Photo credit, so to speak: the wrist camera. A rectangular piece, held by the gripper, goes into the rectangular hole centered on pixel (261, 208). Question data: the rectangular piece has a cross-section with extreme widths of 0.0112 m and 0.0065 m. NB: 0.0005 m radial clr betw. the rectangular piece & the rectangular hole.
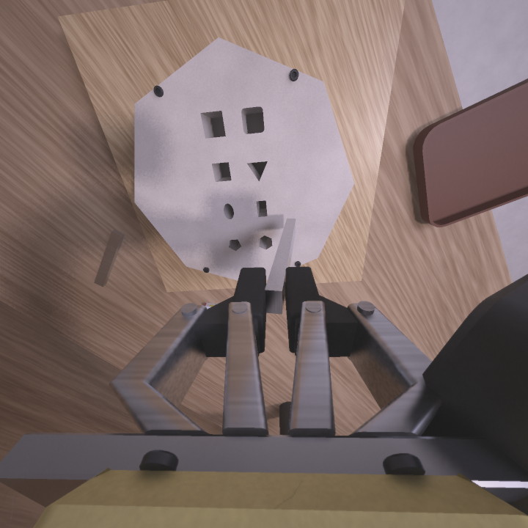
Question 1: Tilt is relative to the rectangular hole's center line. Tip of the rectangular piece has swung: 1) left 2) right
2
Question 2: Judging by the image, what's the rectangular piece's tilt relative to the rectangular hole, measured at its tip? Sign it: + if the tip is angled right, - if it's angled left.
8°
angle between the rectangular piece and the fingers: 8°
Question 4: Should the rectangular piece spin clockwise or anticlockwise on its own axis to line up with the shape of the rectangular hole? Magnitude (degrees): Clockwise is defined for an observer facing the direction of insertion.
3° anticlockwise
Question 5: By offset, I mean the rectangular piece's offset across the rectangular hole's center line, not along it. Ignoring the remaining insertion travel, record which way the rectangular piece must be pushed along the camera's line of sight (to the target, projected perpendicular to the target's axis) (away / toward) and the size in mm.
Toward, 10.0 mm
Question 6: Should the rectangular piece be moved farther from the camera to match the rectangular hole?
No
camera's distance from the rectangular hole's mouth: 16.8 cm
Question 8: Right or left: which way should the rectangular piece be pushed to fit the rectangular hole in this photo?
It should be pushed to the left.
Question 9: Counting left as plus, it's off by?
-21.4 mm
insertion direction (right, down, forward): [0.02, -0.49, 0.87]
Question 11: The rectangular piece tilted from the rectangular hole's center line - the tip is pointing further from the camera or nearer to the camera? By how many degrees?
1° nearer
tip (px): [291, 226]
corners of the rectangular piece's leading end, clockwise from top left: [286, 218], [295, 218], [295, 233], [286, 233]
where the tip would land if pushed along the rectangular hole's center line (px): [289, 220]
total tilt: 8°
